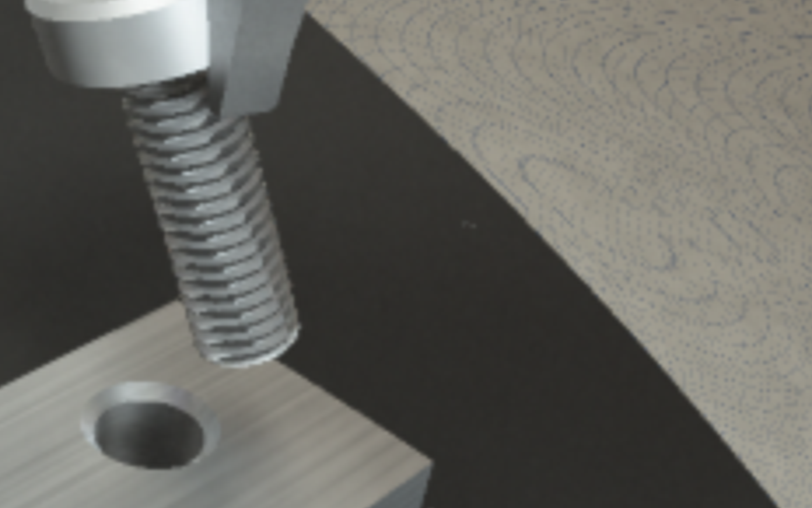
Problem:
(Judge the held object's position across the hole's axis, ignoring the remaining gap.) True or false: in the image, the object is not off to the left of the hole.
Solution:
True

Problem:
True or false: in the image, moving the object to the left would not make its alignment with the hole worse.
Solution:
True

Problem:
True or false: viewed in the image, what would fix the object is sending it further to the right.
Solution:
False

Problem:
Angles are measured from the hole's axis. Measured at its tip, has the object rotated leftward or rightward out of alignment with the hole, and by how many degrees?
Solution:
Rightward, 18°

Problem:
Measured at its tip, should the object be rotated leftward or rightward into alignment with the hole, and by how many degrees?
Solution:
Leftward, 18°

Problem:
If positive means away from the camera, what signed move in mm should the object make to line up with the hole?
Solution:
-11 mm

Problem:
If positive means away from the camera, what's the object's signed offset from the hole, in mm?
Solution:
+11 mm

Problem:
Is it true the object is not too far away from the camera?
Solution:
No
